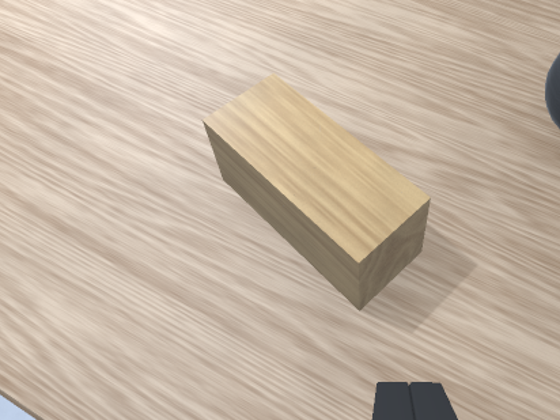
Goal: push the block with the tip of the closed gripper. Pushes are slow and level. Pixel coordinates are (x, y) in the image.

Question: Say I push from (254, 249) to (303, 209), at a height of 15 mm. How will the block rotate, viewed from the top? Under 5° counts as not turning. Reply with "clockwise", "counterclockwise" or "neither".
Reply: neither
